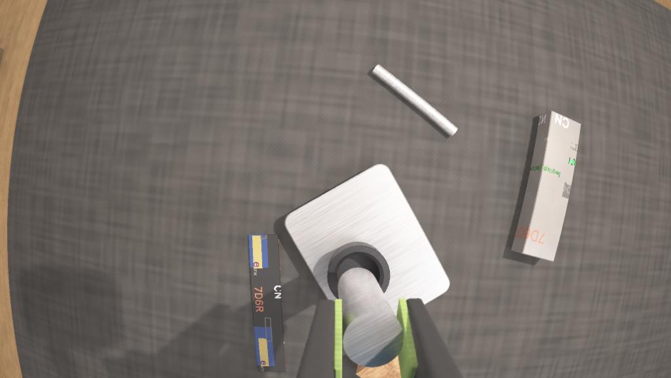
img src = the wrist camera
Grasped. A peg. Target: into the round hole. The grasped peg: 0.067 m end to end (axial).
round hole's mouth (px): (358, 276)
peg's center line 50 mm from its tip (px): (368, 322)
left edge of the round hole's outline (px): (337, 276)
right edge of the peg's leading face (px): (377, 286)
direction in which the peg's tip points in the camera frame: [-0.03, -0.02, 1.00]
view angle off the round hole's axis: 13°
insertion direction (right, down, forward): [-0.01, 0.00, 1.00]
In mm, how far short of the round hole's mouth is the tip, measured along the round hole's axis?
Hard to tell when looking along the axis: roughly 4 to 25 mm. A side view would settle it.
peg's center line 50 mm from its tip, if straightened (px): (366, 320)
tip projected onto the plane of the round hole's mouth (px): (355, 277)
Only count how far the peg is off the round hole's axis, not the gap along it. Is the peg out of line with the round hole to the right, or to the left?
left
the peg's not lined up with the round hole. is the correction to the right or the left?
to the right
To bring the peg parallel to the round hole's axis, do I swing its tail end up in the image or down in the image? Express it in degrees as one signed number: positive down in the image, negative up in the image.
-1
